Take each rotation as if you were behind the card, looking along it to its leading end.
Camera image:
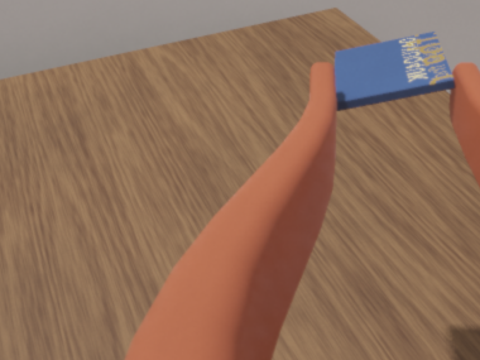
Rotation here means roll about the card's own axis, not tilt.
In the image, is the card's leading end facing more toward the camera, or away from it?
Away
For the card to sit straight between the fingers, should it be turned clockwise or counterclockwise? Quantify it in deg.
Clockwise, 12.7 deg
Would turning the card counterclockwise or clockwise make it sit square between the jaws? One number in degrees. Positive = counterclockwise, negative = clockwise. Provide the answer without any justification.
-12.7
